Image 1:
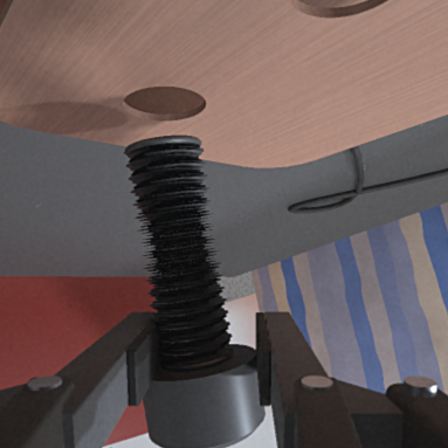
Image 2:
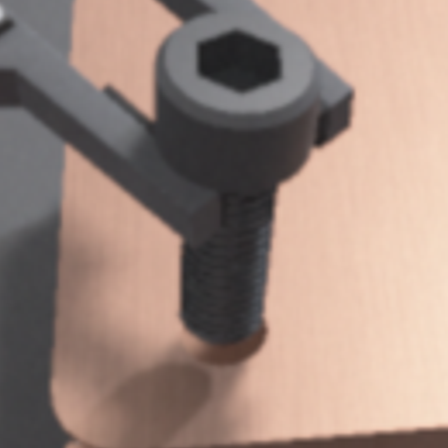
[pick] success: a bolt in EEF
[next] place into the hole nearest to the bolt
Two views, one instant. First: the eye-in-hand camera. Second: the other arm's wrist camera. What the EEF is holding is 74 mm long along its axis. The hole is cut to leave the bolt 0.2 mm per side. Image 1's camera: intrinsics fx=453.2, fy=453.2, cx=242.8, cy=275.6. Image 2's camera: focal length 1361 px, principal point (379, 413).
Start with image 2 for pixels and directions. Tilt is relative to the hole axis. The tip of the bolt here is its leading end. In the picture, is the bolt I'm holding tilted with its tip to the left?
Yes
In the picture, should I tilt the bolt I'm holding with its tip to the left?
No
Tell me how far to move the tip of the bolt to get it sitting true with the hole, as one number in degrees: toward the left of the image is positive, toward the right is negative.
-8°
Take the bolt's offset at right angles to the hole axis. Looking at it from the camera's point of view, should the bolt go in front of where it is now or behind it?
behind
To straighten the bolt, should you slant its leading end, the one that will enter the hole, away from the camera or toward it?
toward
